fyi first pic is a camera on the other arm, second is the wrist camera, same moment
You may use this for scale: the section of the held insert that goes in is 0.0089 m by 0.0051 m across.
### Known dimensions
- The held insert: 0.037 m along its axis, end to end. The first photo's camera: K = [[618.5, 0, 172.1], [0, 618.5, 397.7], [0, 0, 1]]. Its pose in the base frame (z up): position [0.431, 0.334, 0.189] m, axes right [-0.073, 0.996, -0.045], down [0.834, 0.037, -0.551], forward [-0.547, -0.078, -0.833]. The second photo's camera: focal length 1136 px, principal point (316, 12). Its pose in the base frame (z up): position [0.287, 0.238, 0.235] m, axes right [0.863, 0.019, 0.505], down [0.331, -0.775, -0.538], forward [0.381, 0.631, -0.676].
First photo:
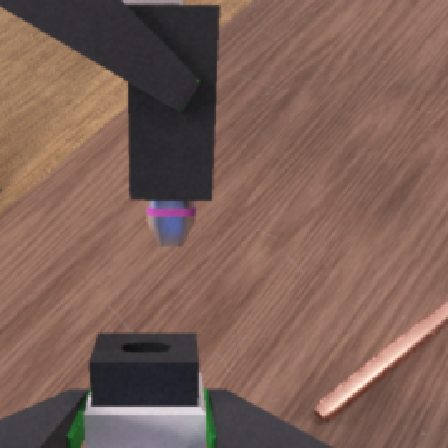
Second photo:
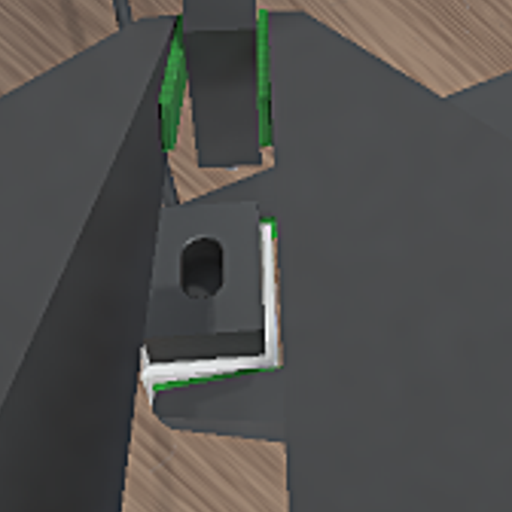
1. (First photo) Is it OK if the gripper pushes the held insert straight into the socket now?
Not yet. Tilt the held insert's tail end 2° away from the camera, pivoting on its leading end. Move the held insert 5 mm left and 7 mm away from the camera. Then push it straight in.
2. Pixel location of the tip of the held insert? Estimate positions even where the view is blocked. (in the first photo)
(170, 244)
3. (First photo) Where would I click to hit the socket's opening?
(145, 346)
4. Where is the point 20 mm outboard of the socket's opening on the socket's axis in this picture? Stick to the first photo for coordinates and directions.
(143, 251)
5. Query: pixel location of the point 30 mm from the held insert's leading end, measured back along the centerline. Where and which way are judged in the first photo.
(172, 60)
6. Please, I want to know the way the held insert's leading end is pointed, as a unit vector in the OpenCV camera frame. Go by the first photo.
[-0.01, 0.89, 0.46]
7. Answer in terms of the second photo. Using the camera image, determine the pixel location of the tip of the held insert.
(231, 156)
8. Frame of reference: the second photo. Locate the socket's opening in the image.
(201, 266)
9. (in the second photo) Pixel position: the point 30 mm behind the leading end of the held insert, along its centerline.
(222, 22)
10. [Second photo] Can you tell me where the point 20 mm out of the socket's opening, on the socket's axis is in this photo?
(187, 201)
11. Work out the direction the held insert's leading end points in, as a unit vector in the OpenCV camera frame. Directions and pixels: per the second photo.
[-0.02, 0.64, 0.77]
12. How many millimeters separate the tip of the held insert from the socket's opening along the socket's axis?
23 mm
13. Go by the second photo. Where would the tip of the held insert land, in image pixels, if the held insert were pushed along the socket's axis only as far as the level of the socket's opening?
(242, 232)
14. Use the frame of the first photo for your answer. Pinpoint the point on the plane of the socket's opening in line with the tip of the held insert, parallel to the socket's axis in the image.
(171, 358)
